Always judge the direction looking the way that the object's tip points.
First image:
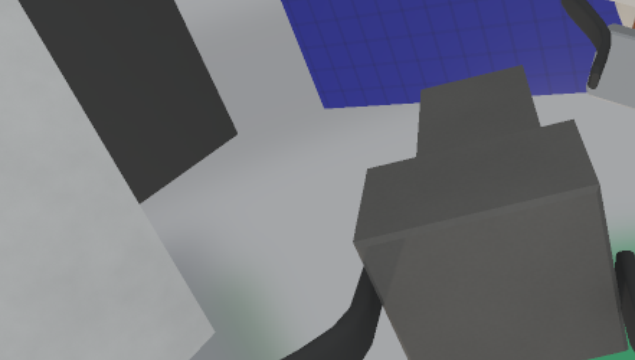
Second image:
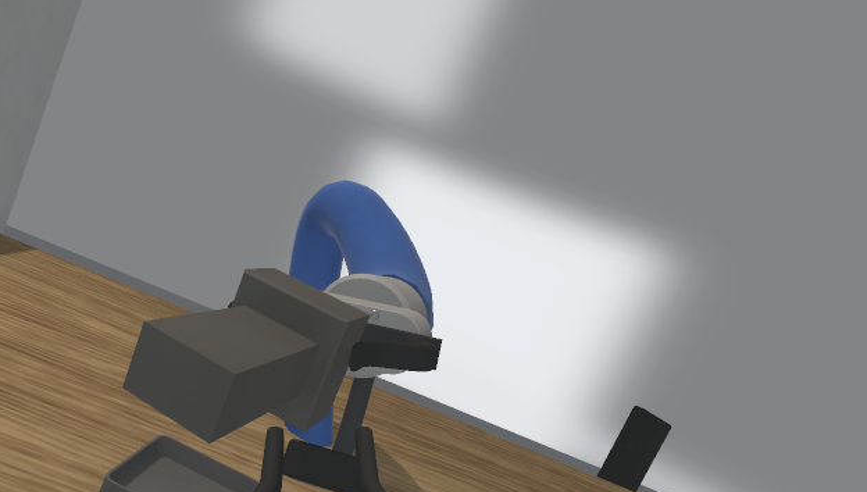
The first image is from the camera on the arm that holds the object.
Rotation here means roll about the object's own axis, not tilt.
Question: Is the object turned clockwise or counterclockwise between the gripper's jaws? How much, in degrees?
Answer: counterclockwise, 13 degrees

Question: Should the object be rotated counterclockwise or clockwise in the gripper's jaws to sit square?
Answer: clockwise
